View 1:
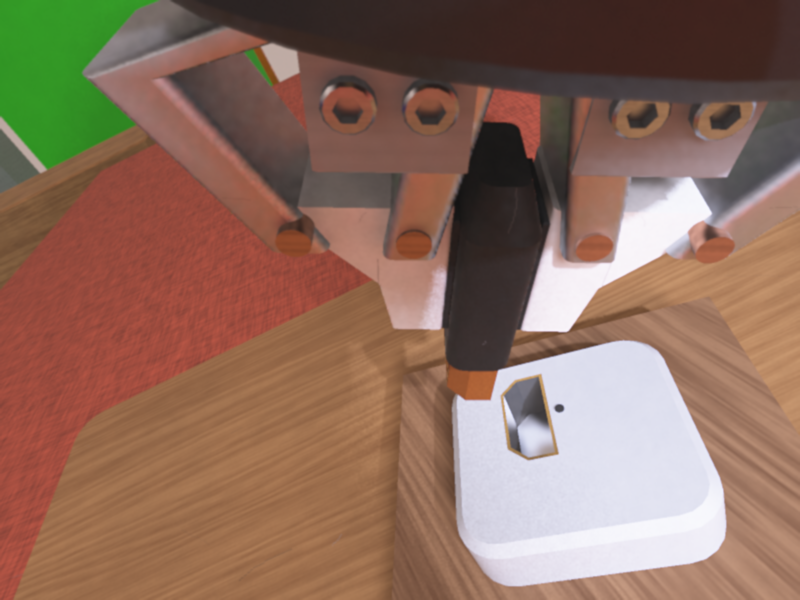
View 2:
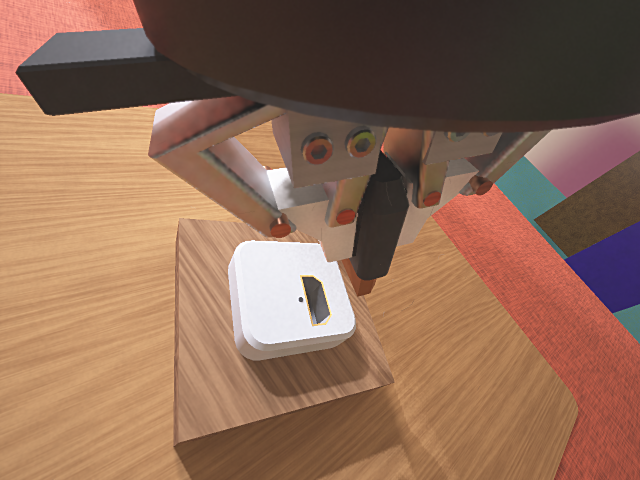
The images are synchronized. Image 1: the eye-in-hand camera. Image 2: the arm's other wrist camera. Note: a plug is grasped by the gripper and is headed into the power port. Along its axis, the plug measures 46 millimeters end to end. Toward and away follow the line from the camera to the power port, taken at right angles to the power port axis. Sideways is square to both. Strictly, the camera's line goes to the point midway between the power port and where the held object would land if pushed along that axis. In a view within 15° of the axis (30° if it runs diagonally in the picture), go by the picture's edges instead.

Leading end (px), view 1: [465, 357]
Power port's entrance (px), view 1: [526, 416]
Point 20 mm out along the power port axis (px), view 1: [500, 353]
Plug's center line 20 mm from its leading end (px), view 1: [477, 286]
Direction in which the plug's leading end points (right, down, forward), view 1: [-0.01, 0.67, 0.74]
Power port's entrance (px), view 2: [316, 298]
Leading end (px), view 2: [357, 271]
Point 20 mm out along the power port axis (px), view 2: [340, 274]
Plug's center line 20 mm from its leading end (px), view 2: [364, 234]
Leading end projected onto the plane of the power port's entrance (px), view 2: [330, 297]
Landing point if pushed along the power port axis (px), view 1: [496, 423]
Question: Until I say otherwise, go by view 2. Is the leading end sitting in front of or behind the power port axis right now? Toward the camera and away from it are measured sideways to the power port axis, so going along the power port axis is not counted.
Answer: Behind
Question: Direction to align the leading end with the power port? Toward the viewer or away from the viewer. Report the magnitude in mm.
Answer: 5.6 mm toward
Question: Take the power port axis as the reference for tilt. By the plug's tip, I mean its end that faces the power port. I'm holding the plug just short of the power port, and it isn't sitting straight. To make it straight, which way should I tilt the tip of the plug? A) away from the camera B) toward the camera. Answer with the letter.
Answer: B
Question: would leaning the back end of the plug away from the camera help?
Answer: yes
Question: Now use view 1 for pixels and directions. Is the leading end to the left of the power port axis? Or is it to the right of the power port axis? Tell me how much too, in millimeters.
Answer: 6.4 mm left
